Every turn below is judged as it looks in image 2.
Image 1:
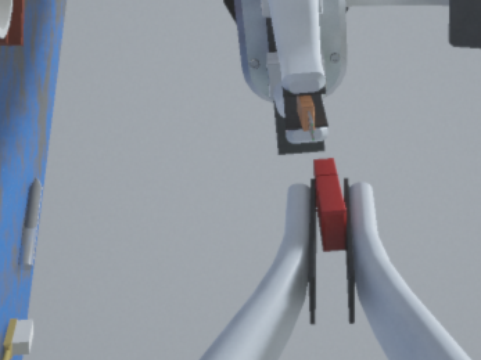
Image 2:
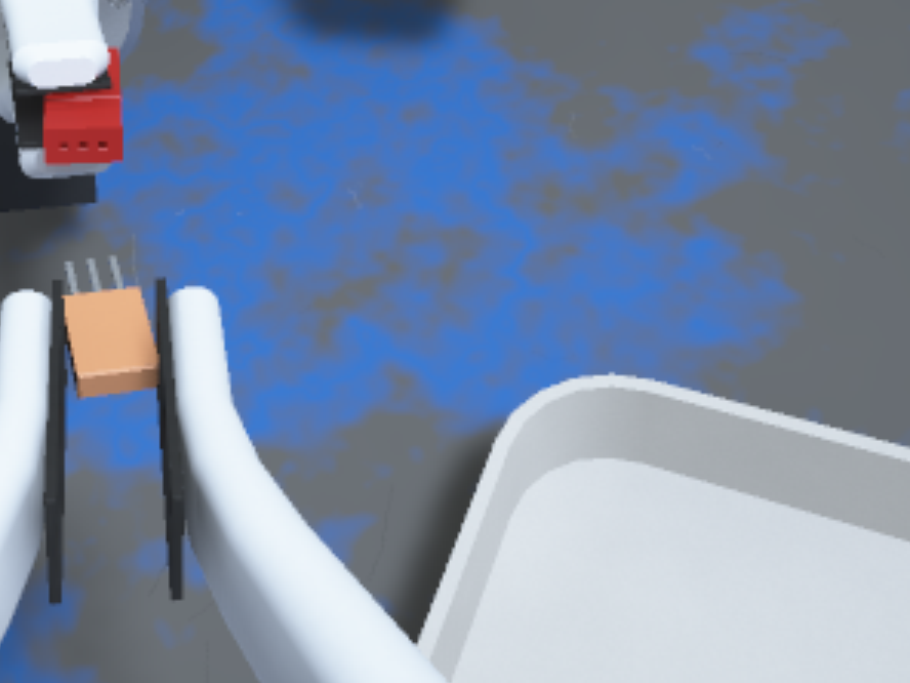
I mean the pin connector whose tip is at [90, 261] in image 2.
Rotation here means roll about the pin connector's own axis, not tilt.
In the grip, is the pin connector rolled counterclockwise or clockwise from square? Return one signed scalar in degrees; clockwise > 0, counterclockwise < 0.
0
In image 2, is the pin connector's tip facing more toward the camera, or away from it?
away
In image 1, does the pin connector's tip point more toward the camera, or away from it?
toward
